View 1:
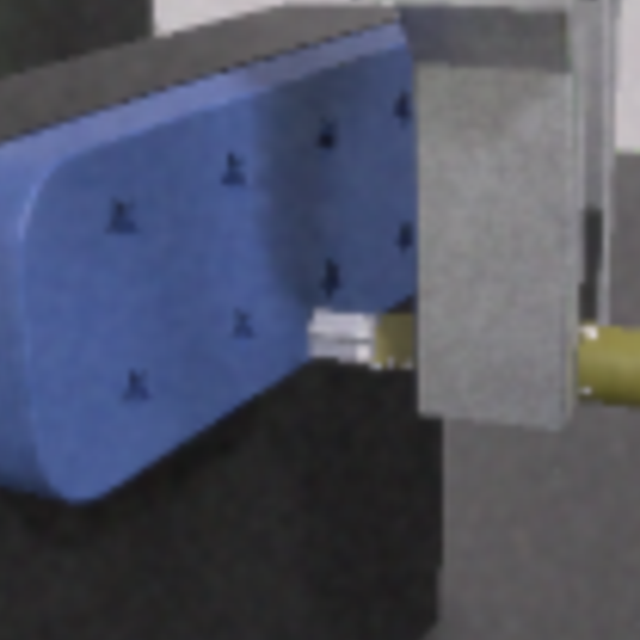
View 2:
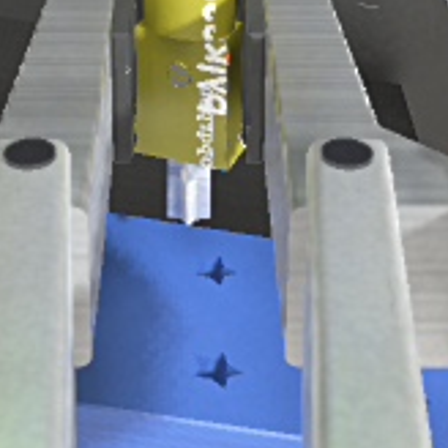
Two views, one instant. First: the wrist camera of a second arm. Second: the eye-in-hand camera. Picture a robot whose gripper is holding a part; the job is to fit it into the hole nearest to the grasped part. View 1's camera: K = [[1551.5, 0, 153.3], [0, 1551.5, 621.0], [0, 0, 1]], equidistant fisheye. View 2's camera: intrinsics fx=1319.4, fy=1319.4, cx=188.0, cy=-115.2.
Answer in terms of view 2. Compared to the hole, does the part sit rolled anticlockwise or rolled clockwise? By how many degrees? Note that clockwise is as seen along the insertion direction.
22 degrees clockwise
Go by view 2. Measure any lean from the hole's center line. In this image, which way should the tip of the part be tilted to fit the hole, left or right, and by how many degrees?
Left, 11 degrees
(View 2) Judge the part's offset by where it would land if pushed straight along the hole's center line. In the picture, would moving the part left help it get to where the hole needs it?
No
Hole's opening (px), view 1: (243, 329)
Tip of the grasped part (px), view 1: (313, 333)
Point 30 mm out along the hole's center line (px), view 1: (478, 366)
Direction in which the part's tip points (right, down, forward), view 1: [-0.92, -0.15, 0.37]
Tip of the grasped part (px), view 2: (189, 214)
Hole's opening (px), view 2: (212, 269)
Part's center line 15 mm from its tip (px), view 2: (189, 108)
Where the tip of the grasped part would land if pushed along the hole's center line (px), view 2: (179, 259)
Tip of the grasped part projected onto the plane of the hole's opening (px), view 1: (262, 325)
